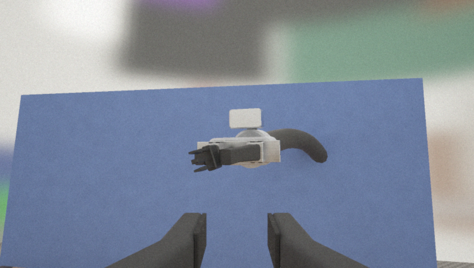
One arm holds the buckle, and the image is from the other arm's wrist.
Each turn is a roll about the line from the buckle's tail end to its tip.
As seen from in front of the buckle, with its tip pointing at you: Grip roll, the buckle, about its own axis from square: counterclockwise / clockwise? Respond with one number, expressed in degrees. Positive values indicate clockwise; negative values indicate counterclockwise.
-16
